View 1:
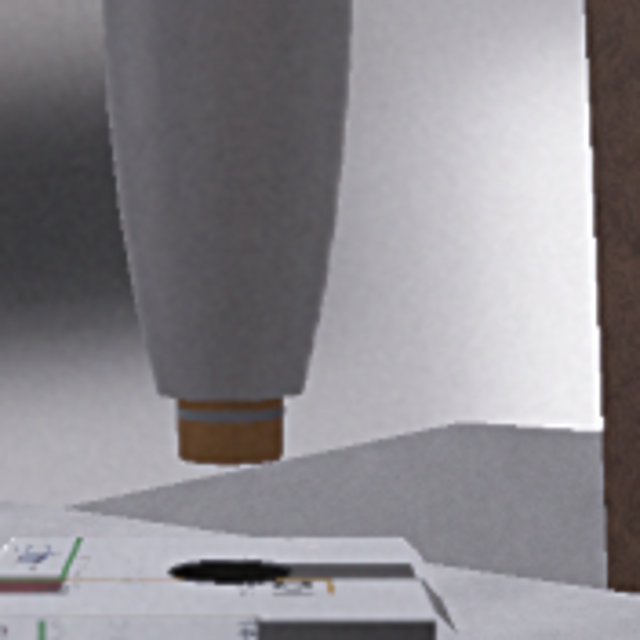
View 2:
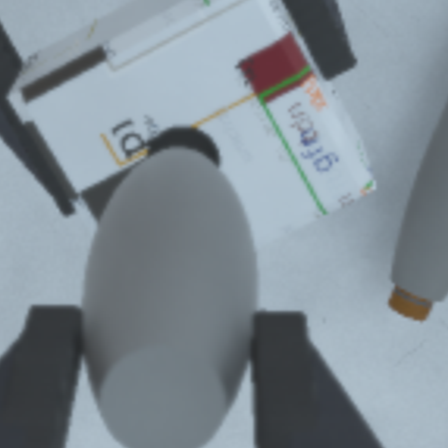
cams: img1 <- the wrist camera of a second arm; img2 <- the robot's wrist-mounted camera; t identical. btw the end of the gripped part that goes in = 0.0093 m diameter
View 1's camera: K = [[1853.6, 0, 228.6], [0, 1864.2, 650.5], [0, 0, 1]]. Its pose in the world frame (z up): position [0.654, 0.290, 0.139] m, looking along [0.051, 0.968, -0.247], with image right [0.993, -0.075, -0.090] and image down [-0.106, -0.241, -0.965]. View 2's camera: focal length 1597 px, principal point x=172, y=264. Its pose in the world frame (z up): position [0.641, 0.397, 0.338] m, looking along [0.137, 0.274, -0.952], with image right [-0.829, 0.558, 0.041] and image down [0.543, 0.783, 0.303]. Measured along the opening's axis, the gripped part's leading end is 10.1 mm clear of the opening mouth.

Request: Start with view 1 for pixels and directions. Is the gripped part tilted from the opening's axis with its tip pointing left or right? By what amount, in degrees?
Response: 0 deg

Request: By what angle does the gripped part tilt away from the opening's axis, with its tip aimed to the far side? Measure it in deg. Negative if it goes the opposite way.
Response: 0
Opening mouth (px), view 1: x=230, y=571
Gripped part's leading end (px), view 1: x=231, y=458
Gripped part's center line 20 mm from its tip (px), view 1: x=228, y=221
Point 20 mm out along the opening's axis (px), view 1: x=229, y=342
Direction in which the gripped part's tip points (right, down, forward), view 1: [0.01, 0.97, 0.24]
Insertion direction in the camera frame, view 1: [0.00, 0.97, 0.25]
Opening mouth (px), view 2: x=183, y=161
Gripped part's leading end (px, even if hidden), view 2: x=179, y=179
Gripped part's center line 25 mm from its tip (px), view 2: x=175, y=236
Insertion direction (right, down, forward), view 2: [0.03, -0.35, 0.94]
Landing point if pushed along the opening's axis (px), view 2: x=181, y=159
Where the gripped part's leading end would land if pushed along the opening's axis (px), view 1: x=231, y=572

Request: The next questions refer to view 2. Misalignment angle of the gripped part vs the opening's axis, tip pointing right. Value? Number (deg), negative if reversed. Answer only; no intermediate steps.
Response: 0

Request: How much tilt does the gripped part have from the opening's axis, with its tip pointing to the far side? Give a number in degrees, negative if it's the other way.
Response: 0

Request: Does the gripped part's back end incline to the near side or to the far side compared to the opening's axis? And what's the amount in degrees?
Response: 0 deg
